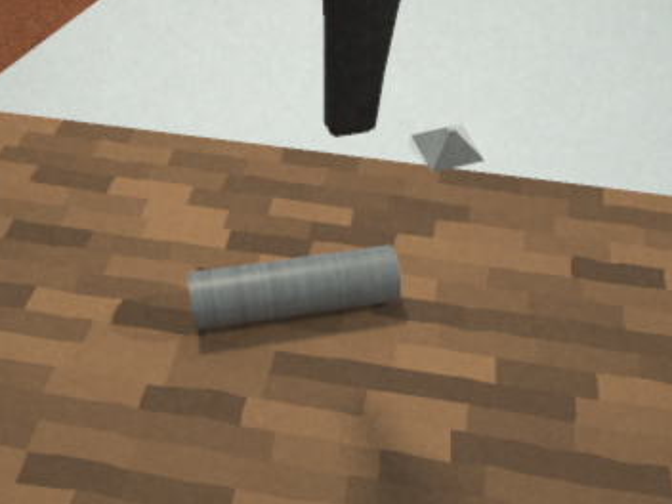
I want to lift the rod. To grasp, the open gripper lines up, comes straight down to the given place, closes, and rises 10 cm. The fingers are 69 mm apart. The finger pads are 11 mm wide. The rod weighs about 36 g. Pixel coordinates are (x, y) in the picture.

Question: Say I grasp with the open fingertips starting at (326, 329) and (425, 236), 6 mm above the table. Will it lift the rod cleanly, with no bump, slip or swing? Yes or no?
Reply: No
